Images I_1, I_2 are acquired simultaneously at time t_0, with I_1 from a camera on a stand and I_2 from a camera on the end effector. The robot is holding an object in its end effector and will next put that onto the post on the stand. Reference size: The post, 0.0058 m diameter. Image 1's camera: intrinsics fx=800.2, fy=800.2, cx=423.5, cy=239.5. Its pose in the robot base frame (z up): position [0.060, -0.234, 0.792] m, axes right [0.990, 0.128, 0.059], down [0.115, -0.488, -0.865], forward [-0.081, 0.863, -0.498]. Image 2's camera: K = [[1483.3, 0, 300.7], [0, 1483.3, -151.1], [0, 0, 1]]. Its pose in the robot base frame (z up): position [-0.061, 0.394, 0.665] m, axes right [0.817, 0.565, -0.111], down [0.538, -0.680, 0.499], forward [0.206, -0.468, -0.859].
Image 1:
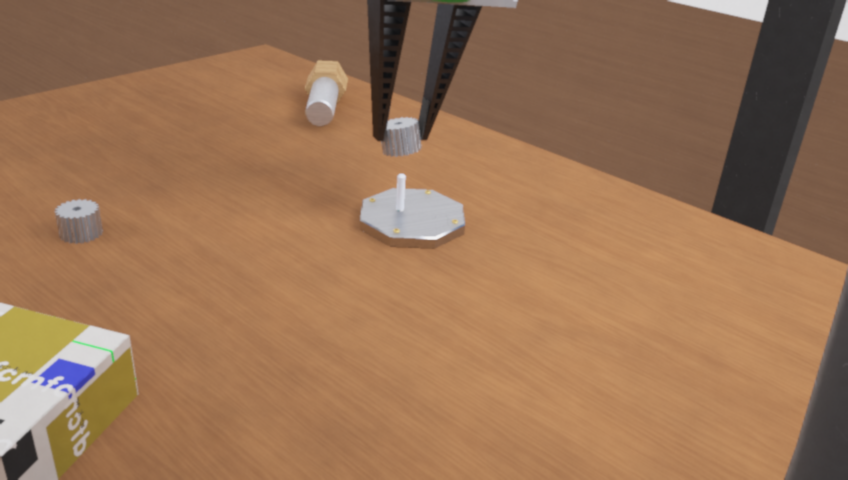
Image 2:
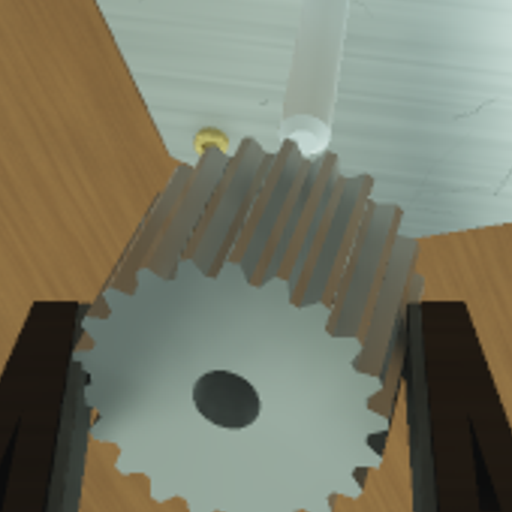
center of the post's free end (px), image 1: (401, 174)
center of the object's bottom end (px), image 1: (402, 150)
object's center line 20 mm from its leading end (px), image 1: (398, 123)
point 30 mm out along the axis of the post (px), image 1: (403, 136)
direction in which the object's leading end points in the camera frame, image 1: [0.13, 0.90, 0.41]
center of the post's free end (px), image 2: (303, 142)
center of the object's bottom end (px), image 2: (282, 263)
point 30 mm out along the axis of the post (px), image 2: (267, 357)
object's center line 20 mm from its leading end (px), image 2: (226, 398)
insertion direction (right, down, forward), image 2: [0.11, -0.50, 0.86]
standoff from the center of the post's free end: 19 mm
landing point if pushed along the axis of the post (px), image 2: (303, 135)
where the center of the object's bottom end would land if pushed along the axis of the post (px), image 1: (401, 174)

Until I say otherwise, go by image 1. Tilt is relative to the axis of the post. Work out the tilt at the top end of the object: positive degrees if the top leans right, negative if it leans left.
-11°

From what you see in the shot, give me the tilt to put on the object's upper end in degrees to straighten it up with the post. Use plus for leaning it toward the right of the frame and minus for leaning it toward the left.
11°

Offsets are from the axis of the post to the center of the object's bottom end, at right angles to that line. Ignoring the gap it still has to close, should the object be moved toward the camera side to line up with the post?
Yes

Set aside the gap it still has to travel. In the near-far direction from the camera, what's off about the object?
It's too far from the camera.

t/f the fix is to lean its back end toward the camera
true

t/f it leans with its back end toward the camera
false

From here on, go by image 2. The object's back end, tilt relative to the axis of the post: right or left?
left

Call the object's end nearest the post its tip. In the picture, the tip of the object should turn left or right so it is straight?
left
